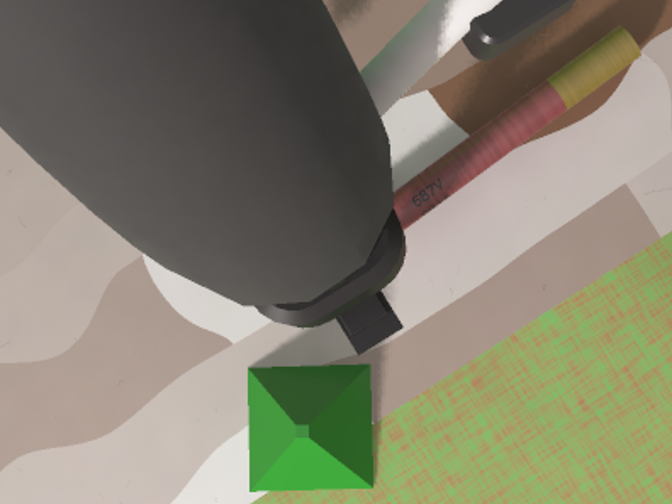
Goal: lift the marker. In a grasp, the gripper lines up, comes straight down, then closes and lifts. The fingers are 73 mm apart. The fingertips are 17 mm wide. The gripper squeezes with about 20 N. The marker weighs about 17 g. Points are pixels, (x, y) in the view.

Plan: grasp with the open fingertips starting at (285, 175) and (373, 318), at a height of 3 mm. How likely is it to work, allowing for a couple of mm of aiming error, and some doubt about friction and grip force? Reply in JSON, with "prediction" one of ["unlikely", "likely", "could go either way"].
{"prediction": "unlikely"}
